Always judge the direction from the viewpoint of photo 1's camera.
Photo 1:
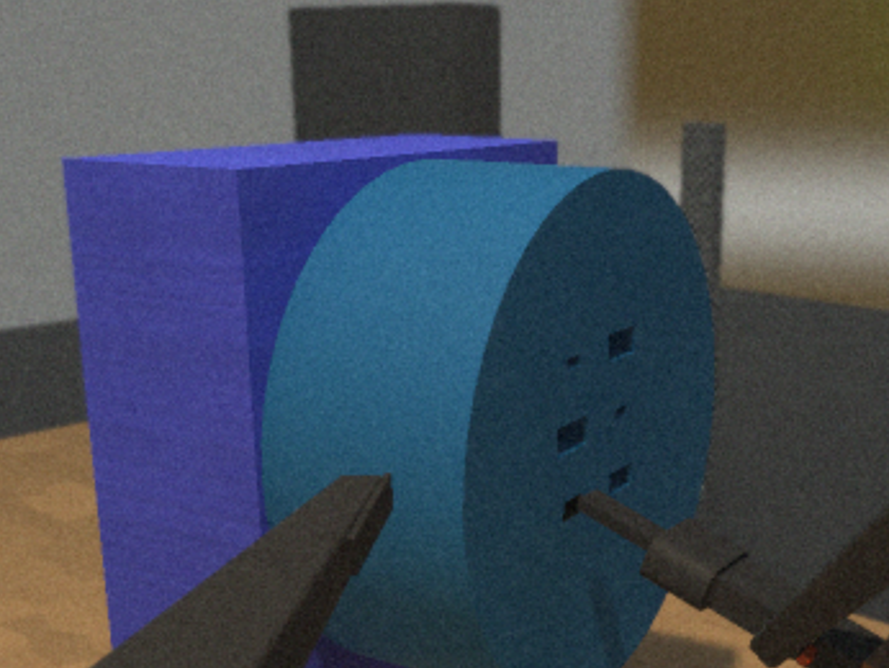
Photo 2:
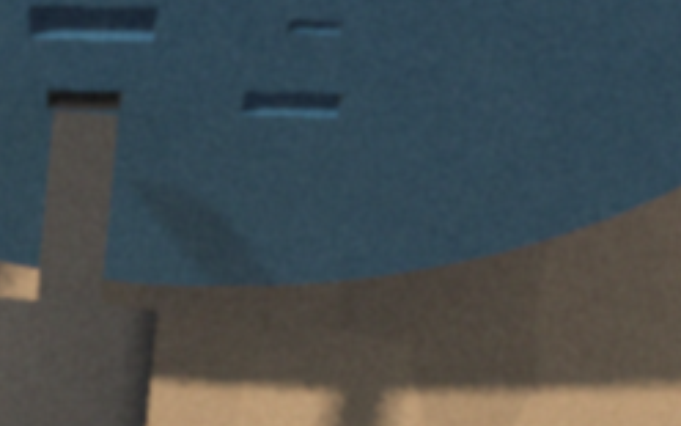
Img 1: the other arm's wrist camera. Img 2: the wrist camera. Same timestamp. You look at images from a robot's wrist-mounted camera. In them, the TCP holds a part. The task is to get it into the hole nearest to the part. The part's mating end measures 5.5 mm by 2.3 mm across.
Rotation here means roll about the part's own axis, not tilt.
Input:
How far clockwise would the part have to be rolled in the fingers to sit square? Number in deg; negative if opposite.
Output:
1
